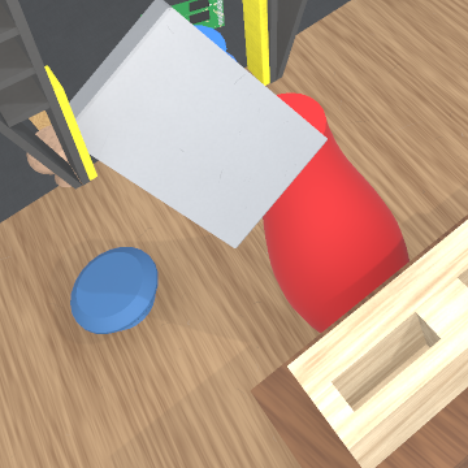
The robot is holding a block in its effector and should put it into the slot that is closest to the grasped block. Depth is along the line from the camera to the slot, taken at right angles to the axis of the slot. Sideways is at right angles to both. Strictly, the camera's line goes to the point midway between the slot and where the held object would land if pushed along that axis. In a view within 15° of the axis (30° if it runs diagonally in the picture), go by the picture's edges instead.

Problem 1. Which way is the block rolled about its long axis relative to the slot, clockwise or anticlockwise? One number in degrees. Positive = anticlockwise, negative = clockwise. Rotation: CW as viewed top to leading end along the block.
0.0
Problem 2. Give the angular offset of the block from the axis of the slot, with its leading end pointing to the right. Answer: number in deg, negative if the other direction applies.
21.6
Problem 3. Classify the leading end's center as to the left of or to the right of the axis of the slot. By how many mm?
6.3 mm left
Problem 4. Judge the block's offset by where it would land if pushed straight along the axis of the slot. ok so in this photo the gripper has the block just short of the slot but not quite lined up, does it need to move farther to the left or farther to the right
farther to the right
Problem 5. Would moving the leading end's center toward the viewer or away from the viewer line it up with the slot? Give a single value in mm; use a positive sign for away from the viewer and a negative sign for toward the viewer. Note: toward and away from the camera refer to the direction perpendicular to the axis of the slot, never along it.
-13.3
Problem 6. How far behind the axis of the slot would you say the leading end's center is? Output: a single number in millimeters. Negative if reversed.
13.3
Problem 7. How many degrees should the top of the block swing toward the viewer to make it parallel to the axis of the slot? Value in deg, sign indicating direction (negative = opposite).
14.4
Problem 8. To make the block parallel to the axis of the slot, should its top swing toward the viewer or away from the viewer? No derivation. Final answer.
Toward
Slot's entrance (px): [386, 360]
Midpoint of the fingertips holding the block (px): [176, 120]
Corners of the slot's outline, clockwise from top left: [331, 381], [415, 311], [441, 338], [354, 412]
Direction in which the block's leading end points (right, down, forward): [0.65, 0.54, 0.54]
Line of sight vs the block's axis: 55.9°
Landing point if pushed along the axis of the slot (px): [351, 333]
